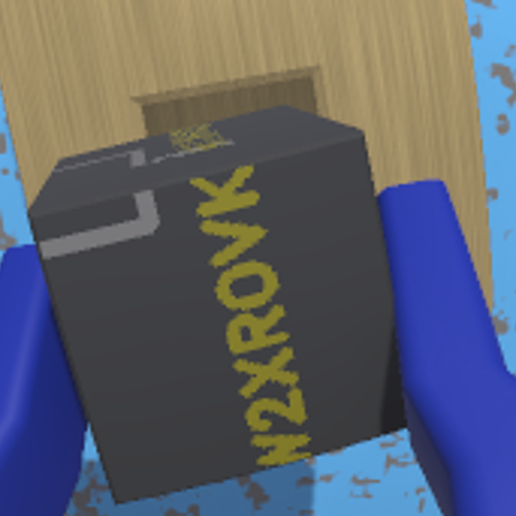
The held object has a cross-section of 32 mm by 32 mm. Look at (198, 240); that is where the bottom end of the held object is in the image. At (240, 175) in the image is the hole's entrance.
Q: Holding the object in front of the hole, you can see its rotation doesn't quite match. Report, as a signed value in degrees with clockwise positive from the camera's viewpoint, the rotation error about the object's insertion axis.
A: -2.7 degrees
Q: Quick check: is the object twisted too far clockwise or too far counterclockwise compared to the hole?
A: counterclockwise
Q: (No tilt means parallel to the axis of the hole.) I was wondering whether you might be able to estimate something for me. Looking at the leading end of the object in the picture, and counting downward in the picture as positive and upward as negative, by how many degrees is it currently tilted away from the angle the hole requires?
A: +5.8°
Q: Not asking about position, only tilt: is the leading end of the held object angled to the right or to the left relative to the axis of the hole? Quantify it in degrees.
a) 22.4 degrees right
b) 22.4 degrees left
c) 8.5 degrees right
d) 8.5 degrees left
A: d
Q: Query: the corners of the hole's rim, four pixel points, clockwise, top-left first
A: (139, 106), (313, 76), (337, 242), (172, 268)
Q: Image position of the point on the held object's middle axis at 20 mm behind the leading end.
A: (214, 280)
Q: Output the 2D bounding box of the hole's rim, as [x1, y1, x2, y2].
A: [139, 76, 337, 268]
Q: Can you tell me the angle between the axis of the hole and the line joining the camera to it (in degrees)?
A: 14.8 degrees
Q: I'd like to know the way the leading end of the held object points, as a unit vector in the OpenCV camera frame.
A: [-0.06, -0.09, 0.99]
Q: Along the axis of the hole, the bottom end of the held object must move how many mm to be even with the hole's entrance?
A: Unclear when looking along the axis: probably 35 to 51 mm. A look from the side would help.
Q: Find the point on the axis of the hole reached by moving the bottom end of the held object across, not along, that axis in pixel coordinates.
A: (240, 248)
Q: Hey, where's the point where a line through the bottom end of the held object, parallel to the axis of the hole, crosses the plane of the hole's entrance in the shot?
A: (209, 169)
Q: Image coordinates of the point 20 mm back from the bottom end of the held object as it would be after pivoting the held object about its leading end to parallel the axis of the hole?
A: (188, 297)
